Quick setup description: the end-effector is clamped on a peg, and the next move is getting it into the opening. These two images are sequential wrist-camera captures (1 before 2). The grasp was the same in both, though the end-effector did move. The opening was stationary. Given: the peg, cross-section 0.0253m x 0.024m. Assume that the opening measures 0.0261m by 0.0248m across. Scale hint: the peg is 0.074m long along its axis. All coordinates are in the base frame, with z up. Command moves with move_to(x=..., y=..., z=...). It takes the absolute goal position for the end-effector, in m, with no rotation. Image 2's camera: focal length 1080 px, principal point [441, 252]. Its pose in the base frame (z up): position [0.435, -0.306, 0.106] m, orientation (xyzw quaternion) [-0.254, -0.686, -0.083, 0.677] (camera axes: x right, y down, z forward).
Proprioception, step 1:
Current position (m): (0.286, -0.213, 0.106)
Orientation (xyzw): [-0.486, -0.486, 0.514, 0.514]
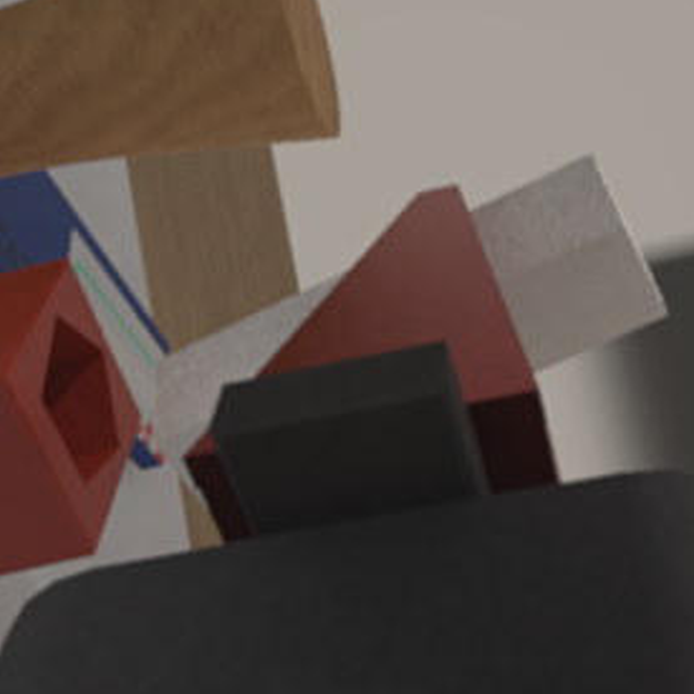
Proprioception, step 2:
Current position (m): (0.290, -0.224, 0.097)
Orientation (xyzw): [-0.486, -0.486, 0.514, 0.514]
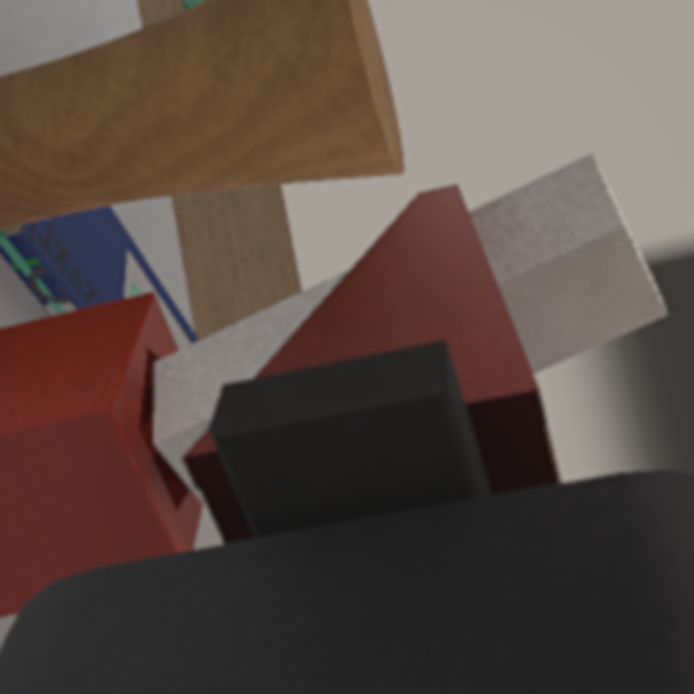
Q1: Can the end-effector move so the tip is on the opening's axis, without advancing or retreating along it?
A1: move_to(x=0.286, y=-0.224, z=0.097)
